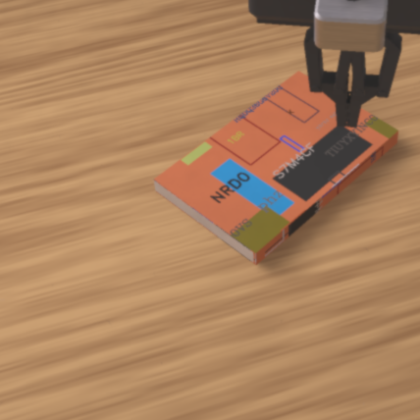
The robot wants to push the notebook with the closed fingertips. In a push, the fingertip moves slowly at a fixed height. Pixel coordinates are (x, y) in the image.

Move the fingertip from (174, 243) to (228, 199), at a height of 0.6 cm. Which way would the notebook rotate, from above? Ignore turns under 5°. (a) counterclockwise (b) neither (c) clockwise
b
